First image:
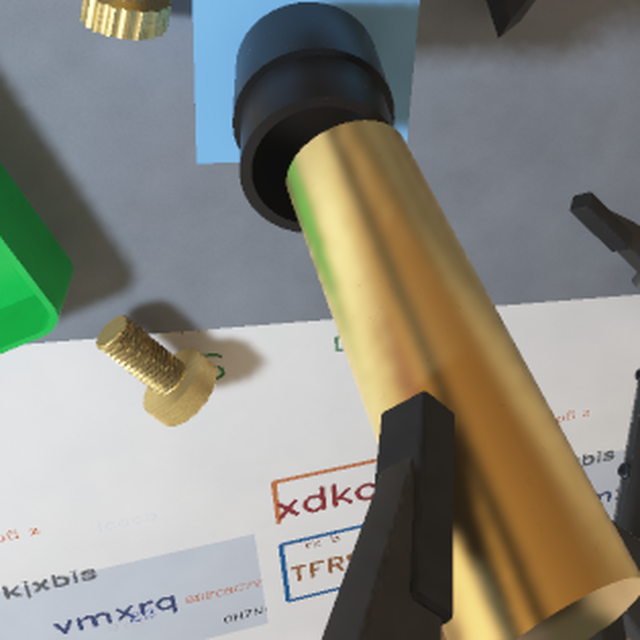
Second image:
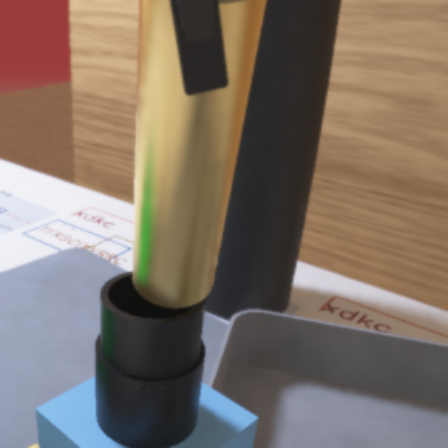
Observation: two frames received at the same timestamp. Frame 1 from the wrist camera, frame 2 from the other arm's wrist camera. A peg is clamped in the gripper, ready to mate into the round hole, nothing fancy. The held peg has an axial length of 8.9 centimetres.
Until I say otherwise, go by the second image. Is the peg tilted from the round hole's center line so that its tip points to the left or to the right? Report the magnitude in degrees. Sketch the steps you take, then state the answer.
Tip at (172, 277)
50 mm back along its center line: (186, 144)
If it were straight, that would be at (184, 120)
The difference has a component of 2.8 px to the right
At about 3.71 px/mm, that's 2.8 / 3.71 = 0.8 mm
Its back end leans asin(0.8 / 50) = 1° that way, so its tip points to the left
Answer: Left, 1°
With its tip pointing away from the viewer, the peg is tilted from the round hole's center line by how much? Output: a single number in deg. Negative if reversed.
+18
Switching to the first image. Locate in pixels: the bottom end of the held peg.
(348, 168)
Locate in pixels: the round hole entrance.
(322, 167)
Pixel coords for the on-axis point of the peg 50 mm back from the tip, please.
(440, 373)
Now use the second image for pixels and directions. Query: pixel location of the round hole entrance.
(152, 294)
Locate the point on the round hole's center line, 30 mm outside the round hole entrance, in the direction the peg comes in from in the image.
(157, 210)
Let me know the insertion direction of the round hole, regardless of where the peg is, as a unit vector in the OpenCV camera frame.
[-0.02, 0.83, 0.55]
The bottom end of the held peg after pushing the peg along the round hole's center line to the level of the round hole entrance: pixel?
(171, 295)
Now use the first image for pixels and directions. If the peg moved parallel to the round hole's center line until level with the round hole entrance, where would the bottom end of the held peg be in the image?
(345, 151)
